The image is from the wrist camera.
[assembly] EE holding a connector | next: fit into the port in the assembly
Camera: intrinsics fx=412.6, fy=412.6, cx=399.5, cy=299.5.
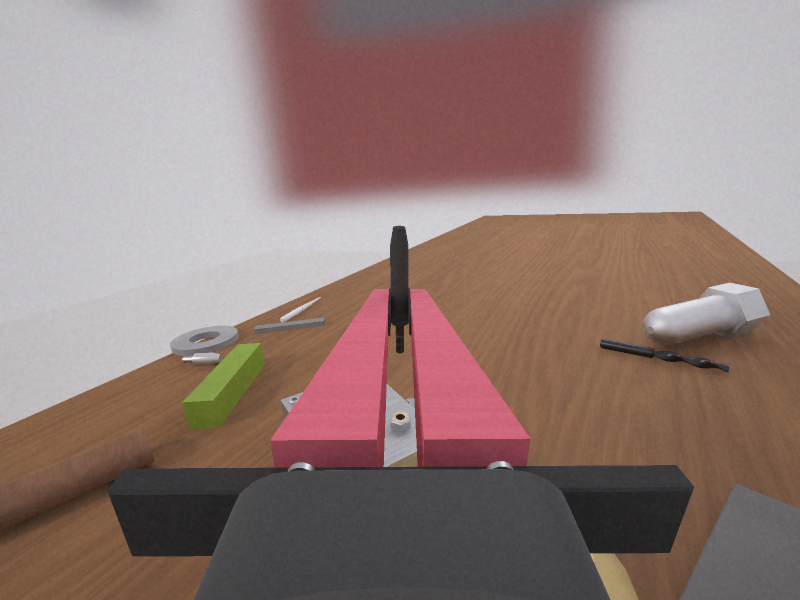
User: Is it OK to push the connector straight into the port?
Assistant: Yes. It's lined up and straight, so slide it straight in.
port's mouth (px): (400, 417)
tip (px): (400, 352)
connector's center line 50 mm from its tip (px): (399, 237)
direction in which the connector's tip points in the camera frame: [0.01, 0.92, 0.39]
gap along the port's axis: 34.4 mm
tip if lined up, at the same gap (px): (399, 351)
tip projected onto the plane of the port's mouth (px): (400, 417)
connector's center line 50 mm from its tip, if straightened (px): (399, 237)
